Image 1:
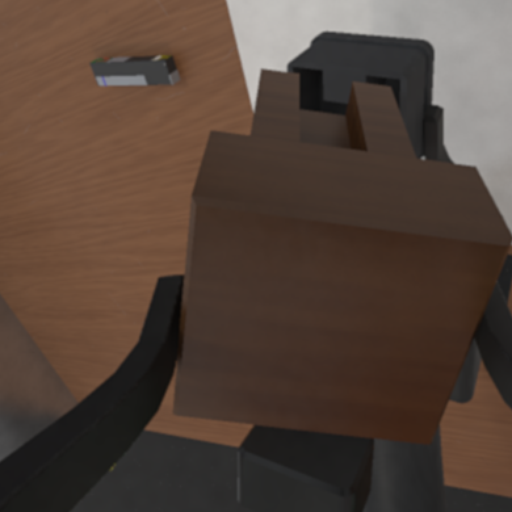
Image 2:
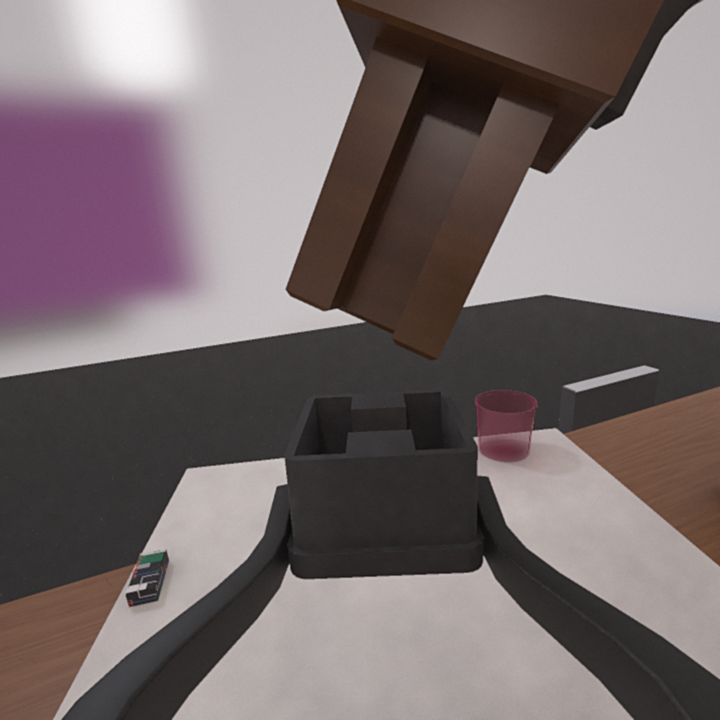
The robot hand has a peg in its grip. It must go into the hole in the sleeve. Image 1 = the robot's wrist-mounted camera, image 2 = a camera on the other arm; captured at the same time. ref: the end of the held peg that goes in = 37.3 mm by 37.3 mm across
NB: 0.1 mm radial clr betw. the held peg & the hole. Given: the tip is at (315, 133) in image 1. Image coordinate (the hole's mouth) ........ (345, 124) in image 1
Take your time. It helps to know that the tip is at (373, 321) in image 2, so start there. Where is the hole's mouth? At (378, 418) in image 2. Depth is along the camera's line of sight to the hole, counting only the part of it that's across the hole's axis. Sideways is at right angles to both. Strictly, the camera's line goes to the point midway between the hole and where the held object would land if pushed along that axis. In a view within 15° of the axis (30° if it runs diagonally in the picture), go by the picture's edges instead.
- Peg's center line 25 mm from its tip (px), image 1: (317, 178)
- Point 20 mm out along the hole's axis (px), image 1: (321, 151)
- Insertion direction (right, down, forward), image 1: [0.45, -0.41, 0.79]
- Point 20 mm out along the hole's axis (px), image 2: (375, 342)
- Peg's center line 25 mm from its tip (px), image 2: (413, 228)
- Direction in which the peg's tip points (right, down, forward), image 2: [-0.38, 0.89, 0.25]
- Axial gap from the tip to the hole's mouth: 24 mm
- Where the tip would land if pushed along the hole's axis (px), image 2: (378, 407)
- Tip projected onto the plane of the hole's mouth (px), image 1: (344, 101)

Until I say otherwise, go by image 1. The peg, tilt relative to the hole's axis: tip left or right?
Left

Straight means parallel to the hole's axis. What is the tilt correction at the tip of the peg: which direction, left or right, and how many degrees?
Right, 20°

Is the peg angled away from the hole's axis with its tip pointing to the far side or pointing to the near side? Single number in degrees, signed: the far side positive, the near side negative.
16

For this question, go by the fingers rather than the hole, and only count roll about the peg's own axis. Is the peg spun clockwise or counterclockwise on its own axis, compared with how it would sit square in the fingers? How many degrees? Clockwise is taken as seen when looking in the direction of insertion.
12° clockwise

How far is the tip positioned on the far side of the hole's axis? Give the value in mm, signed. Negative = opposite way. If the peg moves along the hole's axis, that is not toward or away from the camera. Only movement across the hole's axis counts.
-7

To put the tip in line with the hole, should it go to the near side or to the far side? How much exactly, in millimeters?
7 mm to the far side

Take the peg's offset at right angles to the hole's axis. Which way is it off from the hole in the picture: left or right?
Left

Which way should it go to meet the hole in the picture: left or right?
Right

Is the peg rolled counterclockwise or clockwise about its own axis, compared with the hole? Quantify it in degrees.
12° clockwise
